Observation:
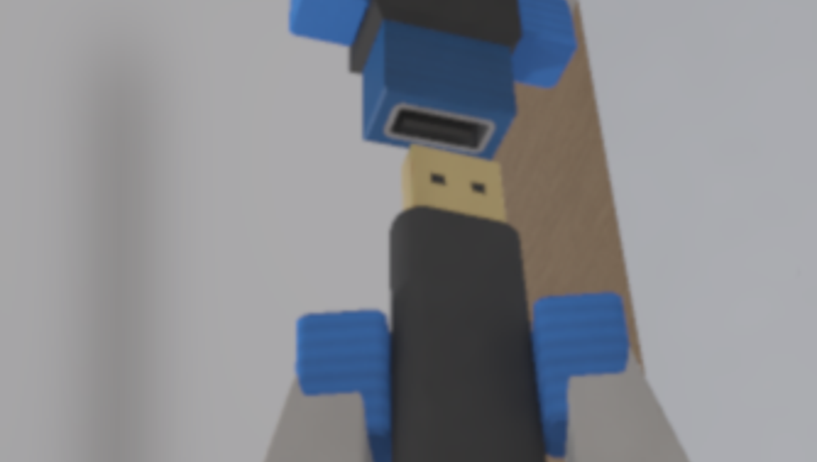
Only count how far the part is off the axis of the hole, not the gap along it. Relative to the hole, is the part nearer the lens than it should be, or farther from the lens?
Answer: Nearer
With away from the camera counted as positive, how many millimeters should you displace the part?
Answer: 1.1 mm
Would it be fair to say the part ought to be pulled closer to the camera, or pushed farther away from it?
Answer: pushed
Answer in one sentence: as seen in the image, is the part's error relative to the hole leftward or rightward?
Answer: Its error is rightward.
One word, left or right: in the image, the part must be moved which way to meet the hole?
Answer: left
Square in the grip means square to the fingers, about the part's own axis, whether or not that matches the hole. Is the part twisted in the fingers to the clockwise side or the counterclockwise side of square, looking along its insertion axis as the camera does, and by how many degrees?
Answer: the clockwise side, 22 degrees
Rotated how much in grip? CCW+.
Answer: -22°
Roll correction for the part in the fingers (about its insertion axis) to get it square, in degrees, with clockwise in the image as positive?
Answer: -22°
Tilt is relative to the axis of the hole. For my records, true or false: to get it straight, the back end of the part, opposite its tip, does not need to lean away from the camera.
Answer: False
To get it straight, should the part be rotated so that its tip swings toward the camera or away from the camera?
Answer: Toward the camera
